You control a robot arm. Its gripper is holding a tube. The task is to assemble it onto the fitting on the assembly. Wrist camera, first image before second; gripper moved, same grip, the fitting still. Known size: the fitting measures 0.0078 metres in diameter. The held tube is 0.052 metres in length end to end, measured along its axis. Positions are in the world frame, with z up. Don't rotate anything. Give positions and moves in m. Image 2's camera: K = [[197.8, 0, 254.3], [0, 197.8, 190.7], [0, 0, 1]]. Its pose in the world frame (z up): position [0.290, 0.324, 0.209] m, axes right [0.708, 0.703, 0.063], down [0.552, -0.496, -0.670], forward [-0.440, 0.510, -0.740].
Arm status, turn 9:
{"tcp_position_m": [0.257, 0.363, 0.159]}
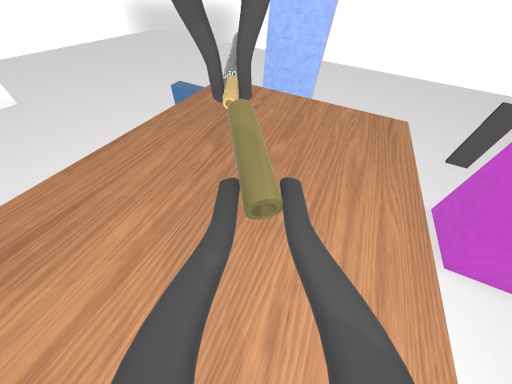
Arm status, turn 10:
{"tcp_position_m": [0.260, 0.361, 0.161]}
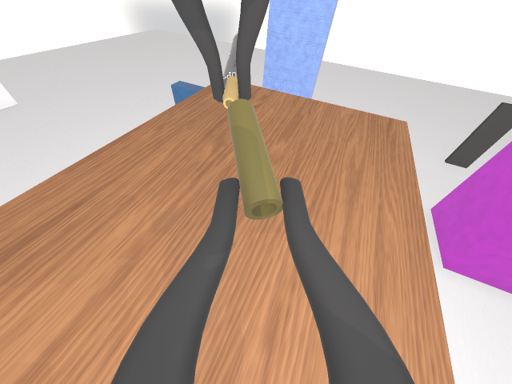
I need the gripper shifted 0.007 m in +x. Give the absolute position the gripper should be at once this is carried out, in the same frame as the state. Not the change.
[0.267, 0.361, 0.161]
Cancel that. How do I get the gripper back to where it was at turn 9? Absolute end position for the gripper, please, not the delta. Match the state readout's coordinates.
[0.257, 0.363, 0.159]
